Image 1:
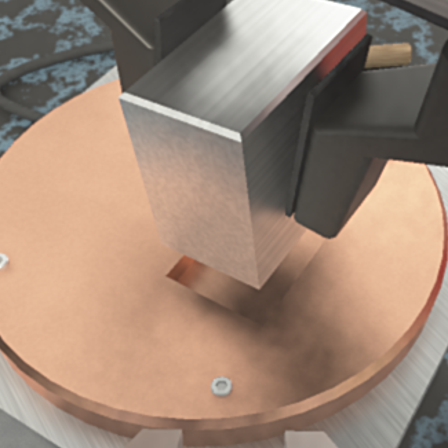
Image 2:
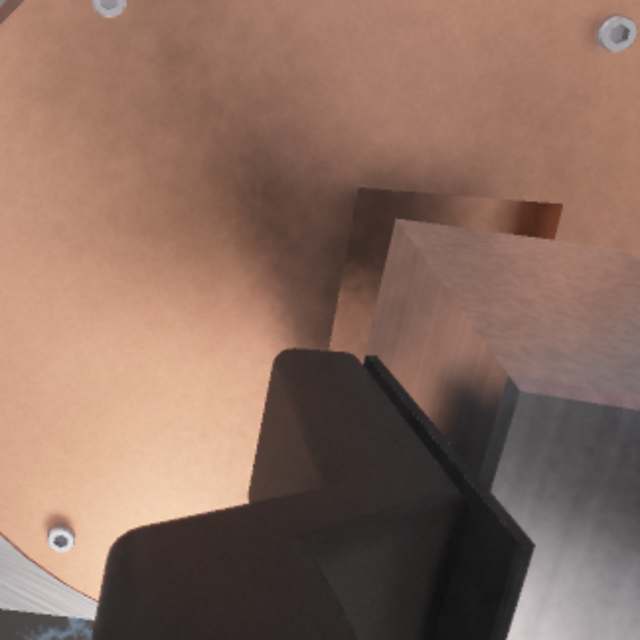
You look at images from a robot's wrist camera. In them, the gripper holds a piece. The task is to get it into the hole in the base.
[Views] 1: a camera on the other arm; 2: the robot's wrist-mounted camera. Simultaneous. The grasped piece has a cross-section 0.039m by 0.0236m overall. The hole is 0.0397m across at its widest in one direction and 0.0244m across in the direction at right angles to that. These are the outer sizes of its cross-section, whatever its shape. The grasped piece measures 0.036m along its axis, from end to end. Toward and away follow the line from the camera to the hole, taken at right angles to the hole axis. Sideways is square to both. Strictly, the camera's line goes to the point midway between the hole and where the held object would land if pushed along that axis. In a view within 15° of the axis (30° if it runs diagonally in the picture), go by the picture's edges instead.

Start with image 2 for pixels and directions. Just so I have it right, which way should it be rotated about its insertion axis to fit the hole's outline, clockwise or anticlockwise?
Anticlockwise

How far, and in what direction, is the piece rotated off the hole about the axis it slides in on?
2 degrees clockwise

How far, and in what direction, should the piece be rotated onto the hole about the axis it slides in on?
2 degrees counterclockwise

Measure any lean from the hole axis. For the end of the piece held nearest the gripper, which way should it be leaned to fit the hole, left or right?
right

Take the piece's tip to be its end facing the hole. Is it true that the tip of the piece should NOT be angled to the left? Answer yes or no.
no

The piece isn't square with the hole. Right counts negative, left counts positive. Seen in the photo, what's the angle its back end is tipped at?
4°
